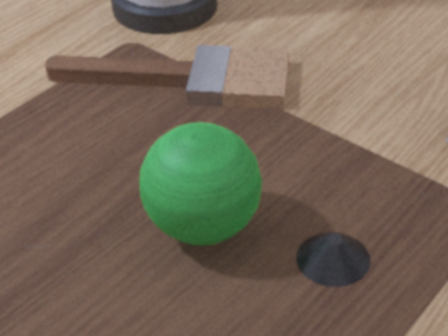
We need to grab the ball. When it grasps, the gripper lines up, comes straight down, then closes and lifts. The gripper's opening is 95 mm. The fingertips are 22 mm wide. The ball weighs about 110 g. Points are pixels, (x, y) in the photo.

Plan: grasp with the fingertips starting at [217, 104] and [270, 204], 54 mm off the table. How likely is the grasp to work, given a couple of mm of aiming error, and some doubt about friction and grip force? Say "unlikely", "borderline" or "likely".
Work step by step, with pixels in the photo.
Way in: clear.
The fingers overlap it by 14 mm from their tips.
They meet a corner or a slope.
That's too steep for friction to hold.
Answer: unlikely
